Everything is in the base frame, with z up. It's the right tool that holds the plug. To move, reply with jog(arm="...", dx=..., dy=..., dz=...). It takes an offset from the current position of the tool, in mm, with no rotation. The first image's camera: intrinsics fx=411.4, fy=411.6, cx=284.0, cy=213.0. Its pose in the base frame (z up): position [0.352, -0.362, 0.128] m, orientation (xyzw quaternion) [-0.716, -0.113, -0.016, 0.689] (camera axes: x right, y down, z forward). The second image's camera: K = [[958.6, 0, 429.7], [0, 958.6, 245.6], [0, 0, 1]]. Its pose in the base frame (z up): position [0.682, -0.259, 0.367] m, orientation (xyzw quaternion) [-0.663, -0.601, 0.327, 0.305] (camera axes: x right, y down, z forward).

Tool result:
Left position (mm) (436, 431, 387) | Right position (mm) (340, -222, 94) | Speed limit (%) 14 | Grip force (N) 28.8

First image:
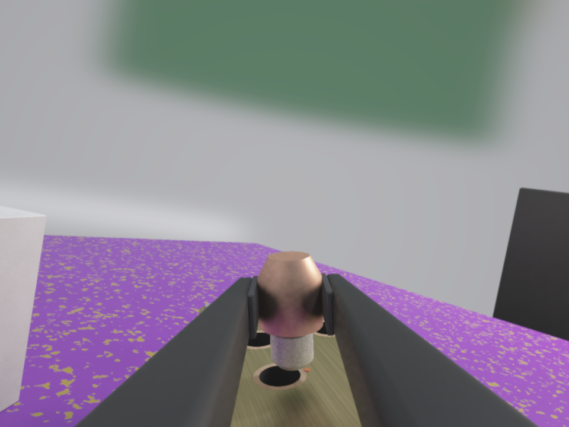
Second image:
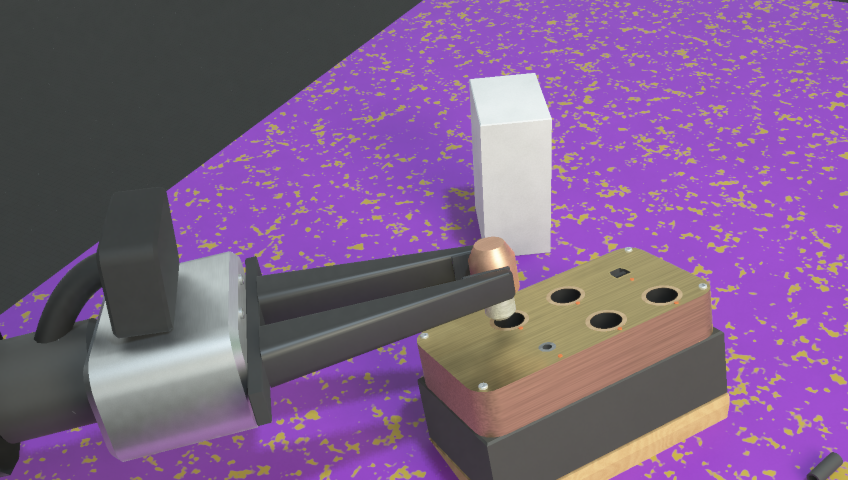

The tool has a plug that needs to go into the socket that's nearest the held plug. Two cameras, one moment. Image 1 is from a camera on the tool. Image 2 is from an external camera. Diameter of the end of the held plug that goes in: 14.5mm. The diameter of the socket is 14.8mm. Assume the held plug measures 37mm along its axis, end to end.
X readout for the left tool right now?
436 mm
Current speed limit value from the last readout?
14%
